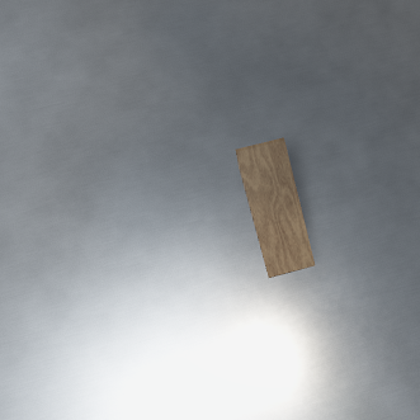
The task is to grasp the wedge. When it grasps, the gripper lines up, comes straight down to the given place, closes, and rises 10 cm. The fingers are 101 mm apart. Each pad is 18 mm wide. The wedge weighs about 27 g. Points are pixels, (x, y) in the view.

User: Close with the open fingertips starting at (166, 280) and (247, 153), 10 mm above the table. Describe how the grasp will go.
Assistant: A finger hits the wedge on the way in.
